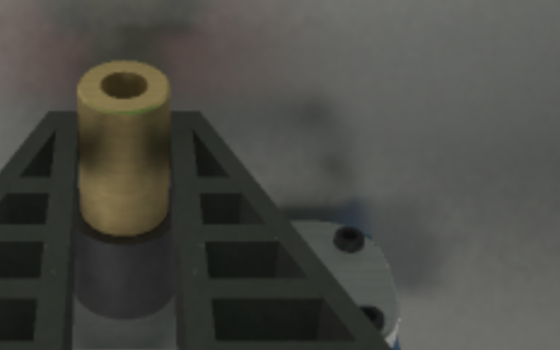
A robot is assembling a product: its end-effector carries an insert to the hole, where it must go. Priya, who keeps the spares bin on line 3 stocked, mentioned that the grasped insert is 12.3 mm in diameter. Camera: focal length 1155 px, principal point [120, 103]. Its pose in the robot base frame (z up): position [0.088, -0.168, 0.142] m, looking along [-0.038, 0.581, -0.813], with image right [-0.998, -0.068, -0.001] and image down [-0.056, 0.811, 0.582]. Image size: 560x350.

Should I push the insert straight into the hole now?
Yes. It's lined up and straight, so slide it straight in.

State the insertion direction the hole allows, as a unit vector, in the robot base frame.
[-0.07, 1.00, 0.00]

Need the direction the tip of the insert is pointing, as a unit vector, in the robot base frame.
[-0.07, 1.00, 0.00]

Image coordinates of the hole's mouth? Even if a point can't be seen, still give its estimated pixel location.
[124, 207]

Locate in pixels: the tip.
[124, 206]

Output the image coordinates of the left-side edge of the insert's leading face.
[80, 206]

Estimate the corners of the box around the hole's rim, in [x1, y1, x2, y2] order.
[79, 179, 168, 237]

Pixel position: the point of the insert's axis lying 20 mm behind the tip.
[124, 90]

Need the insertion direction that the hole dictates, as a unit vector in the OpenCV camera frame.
[0.00, 0.81, 0.58]

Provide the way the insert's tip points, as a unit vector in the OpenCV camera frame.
[0.00, 0.82, 0.58]

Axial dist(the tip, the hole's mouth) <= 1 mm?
yes

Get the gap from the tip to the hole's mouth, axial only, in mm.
0 mm

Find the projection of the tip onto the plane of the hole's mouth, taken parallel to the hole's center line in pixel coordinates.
[124, 207]

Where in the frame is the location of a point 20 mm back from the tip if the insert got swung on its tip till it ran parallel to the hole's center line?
[124, 90]

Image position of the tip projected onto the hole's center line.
[124, 206]
